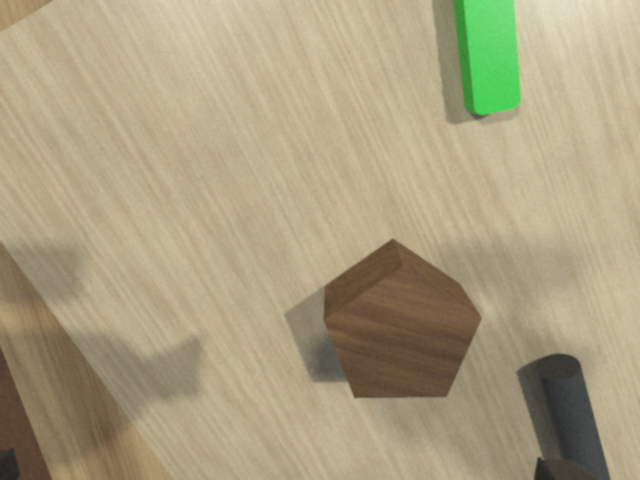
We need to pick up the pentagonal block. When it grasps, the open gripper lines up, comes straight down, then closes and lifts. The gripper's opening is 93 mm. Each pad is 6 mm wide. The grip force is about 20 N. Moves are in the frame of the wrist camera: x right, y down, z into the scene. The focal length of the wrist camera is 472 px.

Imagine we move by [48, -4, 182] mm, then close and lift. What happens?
It's held firmly, and lifts cleanly.

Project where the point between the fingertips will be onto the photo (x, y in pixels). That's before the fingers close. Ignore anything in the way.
[390, 305]

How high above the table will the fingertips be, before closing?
17 mm
